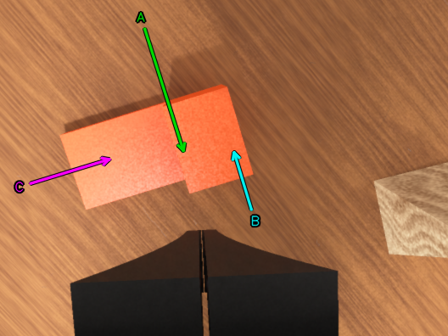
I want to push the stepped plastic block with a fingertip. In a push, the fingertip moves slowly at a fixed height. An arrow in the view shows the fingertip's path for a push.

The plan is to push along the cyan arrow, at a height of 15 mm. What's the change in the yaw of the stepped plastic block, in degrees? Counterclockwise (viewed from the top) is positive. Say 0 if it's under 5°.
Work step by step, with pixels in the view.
The push goes from (251, 209) to (234, 152).
In the view, it goes mostly up.
The center of mass is at (179, 141).
The push's line passes right of the center of mass.
Pushing up, right of the center of mass, turns it counterclockwise.
Answer: 20
